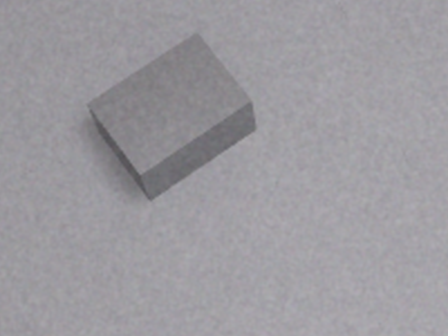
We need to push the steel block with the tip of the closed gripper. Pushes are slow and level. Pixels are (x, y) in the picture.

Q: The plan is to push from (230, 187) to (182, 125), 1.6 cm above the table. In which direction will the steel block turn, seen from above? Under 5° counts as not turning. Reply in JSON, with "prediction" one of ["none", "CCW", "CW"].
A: {"prediction": "none"}
